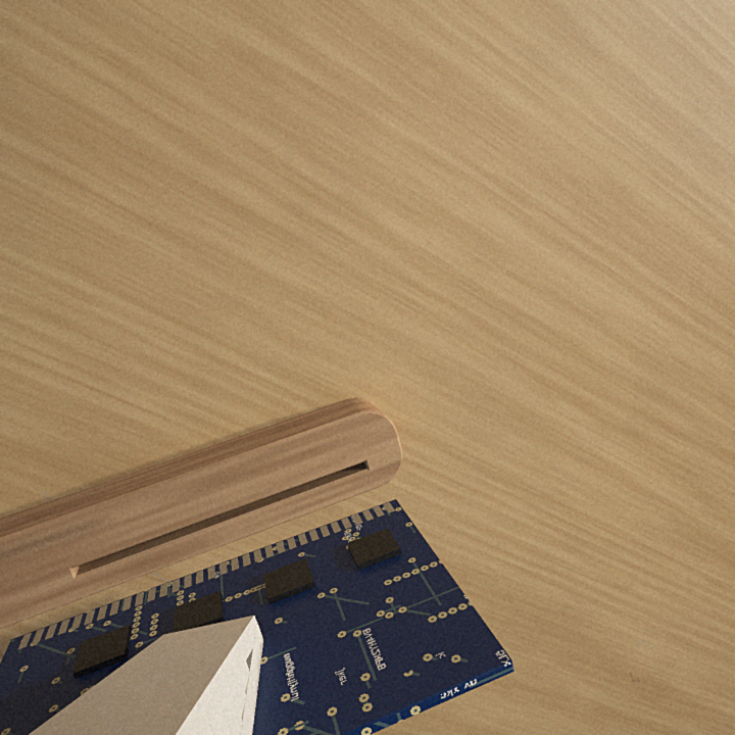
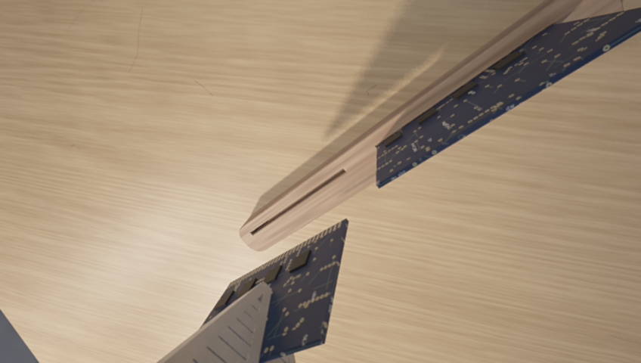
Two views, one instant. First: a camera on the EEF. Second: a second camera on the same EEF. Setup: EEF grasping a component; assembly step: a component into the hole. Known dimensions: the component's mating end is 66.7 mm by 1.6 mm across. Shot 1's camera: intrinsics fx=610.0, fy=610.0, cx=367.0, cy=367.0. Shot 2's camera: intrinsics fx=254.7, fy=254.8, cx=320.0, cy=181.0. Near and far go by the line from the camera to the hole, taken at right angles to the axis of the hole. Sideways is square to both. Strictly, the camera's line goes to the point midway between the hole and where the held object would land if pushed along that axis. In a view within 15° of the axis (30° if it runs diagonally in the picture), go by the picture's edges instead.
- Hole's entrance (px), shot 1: (226, 517)
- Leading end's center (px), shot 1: (216, 568)
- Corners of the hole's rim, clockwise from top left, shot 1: (76, 567), (361, 463), (363, 470), (79, 575)
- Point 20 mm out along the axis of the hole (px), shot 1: (230, 563)
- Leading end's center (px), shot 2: (281, 255)
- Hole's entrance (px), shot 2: (293, 205)
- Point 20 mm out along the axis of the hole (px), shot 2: (279, 228)
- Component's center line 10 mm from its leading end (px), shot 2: (272, 273)
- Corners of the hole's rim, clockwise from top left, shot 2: (251, 231), (341, 169), (344, 173), (253, 234)
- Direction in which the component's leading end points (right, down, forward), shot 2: [0.21, -0.42, 0.88]
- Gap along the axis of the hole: 31.6 mm
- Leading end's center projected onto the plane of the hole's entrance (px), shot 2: (302, 213)
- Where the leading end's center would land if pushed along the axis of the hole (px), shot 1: (213, 492)

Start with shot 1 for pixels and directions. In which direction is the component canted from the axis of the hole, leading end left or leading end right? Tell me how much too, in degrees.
0°

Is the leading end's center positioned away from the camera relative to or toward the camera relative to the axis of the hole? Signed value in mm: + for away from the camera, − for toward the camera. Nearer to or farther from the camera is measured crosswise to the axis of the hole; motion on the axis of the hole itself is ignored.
-6.1

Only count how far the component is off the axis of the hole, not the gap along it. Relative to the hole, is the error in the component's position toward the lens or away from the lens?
Toward the lens

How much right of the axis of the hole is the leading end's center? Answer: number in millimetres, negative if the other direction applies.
-2.5

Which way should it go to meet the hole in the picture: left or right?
Right

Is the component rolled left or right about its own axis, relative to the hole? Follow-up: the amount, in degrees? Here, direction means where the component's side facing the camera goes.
Right, 1°
